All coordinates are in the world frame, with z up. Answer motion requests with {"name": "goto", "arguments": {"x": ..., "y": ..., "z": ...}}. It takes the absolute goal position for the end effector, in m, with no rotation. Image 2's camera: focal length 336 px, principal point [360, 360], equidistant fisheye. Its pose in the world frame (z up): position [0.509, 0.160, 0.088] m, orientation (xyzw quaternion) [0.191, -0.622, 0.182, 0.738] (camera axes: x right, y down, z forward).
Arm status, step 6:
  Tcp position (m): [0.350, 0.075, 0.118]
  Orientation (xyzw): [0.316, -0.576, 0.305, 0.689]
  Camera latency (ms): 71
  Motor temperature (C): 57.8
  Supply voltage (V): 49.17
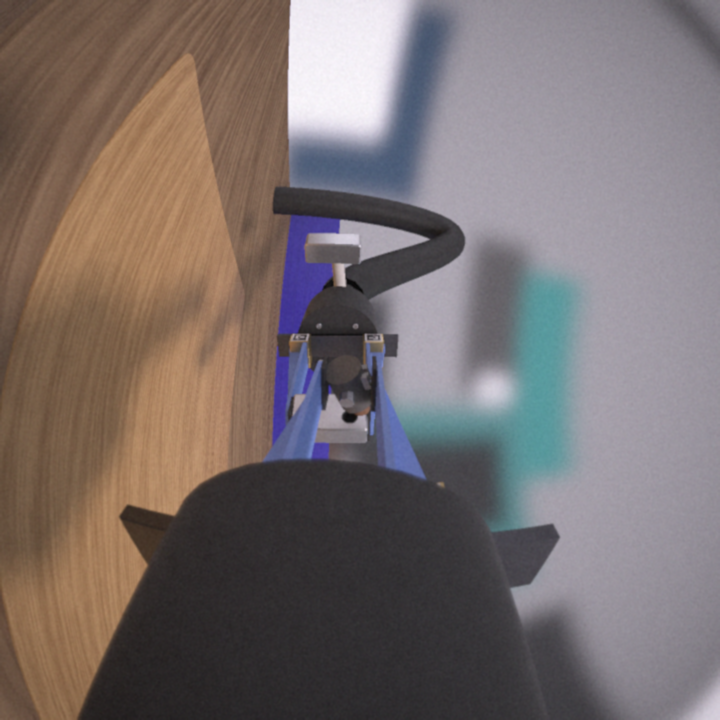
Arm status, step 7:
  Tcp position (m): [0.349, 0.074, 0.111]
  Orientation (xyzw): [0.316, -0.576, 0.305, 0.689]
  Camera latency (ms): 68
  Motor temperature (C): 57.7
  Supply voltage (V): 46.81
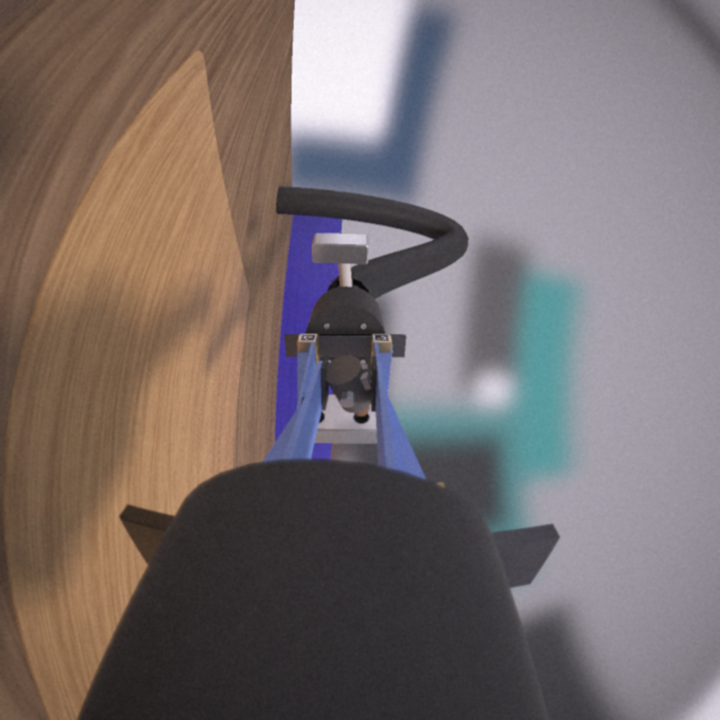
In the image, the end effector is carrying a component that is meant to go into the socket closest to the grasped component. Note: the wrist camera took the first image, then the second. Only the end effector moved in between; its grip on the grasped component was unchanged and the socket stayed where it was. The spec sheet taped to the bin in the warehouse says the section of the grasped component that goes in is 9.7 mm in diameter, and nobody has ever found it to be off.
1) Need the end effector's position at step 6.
[0.350, 0.075, 0.118]
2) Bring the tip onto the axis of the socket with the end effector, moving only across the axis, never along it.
{"name": "goto", "arguments": {"x": 0.348, "y": 0.070, "z": 0.111}}
